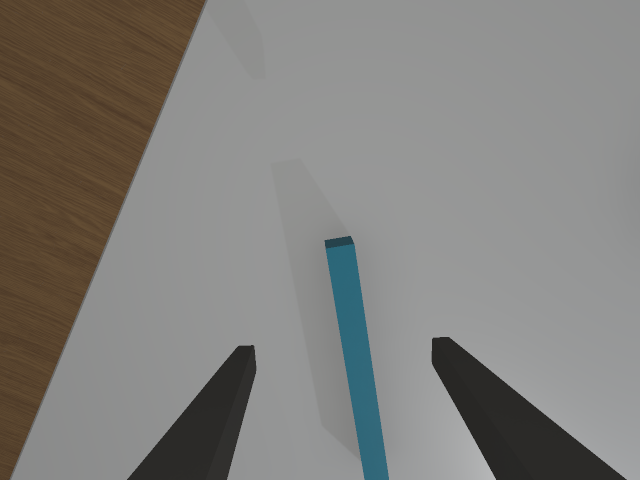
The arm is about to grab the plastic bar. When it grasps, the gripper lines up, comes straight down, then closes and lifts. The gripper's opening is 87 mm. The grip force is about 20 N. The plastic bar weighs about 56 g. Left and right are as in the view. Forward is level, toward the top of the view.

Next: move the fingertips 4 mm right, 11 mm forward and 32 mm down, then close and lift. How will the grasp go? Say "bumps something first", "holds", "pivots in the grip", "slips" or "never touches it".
never touches it

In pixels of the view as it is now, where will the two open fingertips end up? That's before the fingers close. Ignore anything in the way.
(272, 308) and (422, 302)

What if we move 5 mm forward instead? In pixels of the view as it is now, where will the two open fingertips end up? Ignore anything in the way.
(255, 347) and (432, 339)

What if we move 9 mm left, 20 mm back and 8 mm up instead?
(235, 404) and (415, 396)

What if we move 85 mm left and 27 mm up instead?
(37, 395) and (248, 386)

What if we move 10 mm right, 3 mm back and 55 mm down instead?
(286, 314) and (419, 308)

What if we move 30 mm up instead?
(242, 399) and (457, 390)

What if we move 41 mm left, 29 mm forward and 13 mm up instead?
(152, 315) and (352, 306)

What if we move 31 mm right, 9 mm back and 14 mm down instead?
(317, 357) and (478, 350)

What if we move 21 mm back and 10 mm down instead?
(260, 382) and (422, 375)
